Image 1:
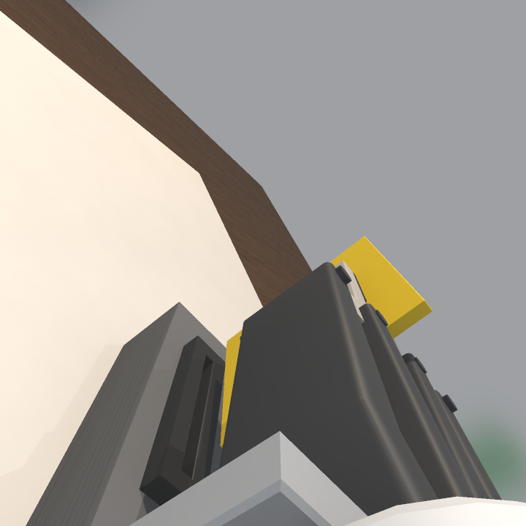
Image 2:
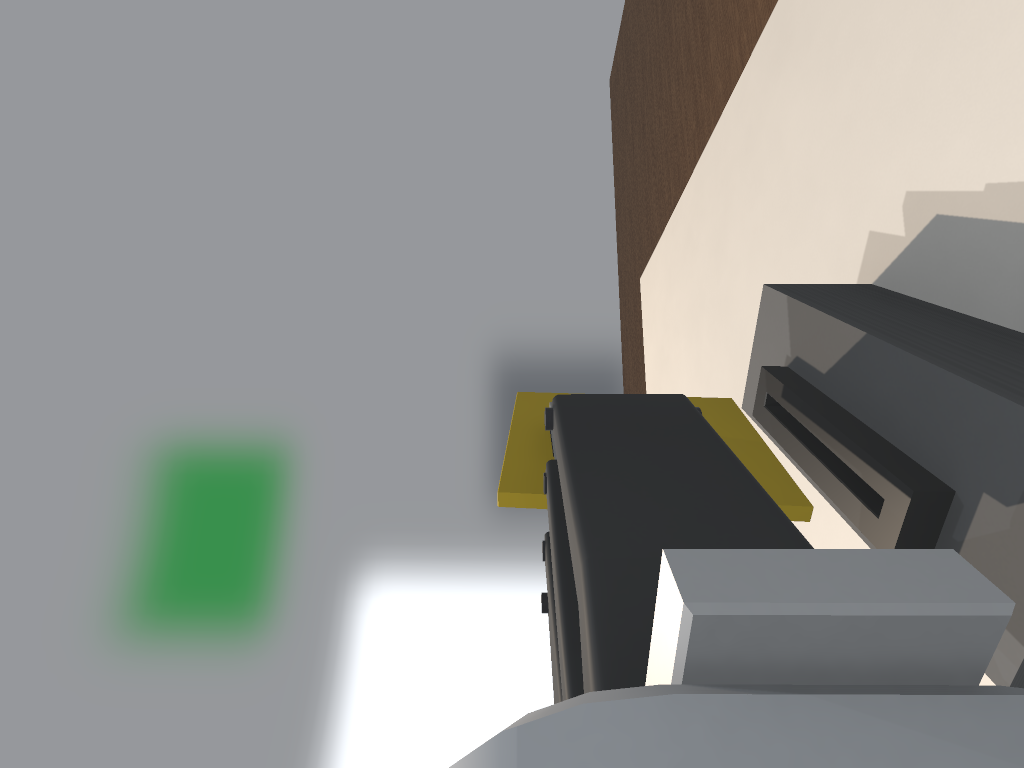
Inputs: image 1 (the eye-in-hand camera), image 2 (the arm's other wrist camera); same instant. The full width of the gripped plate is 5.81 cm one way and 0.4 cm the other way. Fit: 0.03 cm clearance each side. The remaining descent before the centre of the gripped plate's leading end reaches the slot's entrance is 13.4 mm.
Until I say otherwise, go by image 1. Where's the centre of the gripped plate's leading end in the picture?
[227, 388]

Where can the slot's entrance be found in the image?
[200, 405]

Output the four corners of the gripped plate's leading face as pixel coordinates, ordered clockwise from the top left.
[226, 341], [232, 348], [229, 455], [219, 446]

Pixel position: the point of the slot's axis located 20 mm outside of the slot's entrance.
[243, 376]

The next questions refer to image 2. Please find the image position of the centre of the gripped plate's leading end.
[764, 448]

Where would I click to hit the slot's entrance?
[811, 443]

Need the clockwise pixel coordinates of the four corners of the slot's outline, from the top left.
[766, 392], [883, 499], [878, 517], [764, 405]

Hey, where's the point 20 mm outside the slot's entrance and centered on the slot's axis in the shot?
[737, 443]

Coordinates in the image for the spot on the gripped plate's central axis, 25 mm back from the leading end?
[668, 444]

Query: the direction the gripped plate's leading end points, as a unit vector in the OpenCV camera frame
[1.00, 0.03, -0.08]

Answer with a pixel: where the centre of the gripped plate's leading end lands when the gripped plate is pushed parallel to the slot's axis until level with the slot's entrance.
[814, 448]

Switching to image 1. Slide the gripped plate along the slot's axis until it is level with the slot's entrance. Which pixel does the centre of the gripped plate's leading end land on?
[198, 408]

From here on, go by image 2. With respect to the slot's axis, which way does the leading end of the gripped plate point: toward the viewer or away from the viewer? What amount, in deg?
3° toward

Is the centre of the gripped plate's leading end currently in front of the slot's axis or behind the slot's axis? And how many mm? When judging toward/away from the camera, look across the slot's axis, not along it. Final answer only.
1.2 mm in front

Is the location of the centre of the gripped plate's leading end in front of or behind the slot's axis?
In front

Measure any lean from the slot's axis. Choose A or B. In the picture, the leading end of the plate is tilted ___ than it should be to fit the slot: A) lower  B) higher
A

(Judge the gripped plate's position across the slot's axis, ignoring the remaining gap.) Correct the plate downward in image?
No

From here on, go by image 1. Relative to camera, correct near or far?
Far

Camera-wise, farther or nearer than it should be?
Nearer
